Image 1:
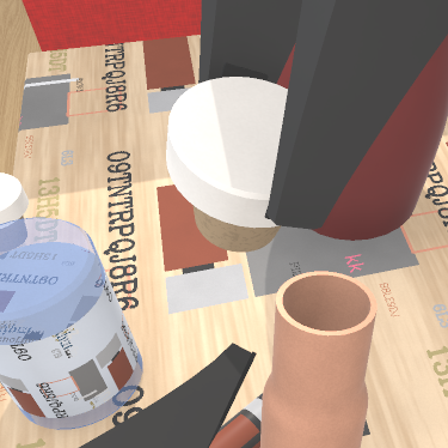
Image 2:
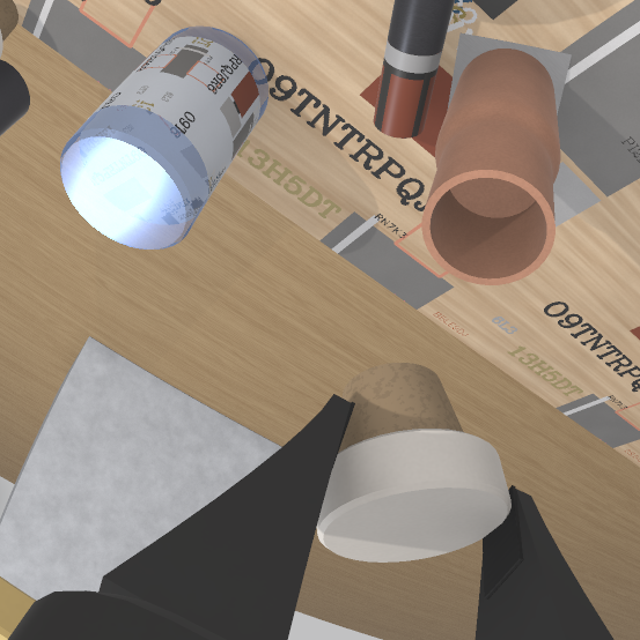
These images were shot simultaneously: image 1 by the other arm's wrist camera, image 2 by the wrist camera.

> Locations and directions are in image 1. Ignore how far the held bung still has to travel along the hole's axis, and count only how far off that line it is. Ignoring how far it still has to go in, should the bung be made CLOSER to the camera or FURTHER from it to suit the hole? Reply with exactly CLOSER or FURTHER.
FURTHER

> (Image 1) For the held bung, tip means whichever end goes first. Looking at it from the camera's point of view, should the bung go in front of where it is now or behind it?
behind

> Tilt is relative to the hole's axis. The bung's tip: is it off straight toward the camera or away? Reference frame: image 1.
Away, by 19°.

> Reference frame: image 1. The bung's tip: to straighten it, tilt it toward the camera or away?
Toward, by 19°.

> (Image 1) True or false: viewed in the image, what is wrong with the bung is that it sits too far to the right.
False

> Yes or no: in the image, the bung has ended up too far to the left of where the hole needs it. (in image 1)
Yes
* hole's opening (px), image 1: x=327, y=301
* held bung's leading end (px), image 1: x=237, y=218
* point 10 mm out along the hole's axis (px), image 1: x=329, y=277
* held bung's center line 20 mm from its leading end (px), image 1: x=247, y=169
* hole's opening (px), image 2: x=488, y=230
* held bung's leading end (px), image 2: x=392, y=393
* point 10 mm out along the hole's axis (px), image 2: x=485, y=252
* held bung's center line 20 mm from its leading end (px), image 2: x=405, y=471
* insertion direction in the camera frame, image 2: [0.09, -0.63, 0.77]
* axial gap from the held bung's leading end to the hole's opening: 35.1 mm
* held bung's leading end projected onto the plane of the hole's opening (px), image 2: x=416, y=300
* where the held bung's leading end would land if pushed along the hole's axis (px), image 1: x=236, y=315
